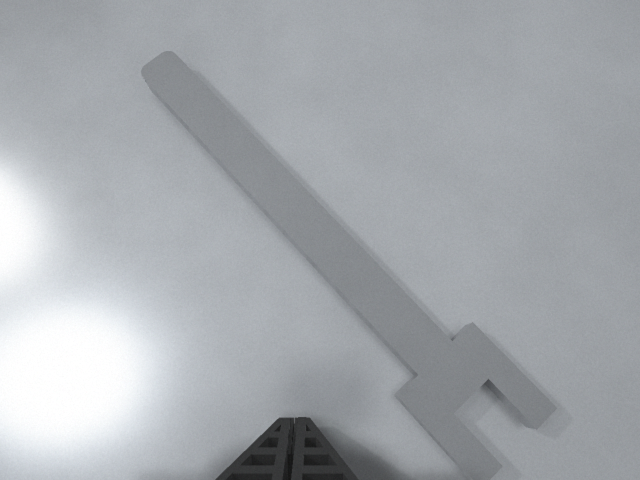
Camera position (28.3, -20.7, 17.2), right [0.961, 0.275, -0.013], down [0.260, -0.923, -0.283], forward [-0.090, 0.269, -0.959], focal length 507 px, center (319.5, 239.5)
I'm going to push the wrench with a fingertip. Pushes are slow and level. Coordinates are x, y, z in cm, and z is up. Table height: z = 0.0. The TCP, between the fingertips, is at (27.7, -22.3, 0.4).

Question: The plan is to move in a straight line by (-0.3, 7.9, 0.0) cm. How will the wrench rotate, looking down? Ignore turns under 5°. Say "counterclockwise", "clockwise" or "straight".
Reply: counterclockwise

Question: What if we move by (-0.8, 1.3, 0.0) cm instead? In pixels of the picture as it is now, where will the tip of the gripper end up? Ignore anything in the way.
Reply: (281, 384)
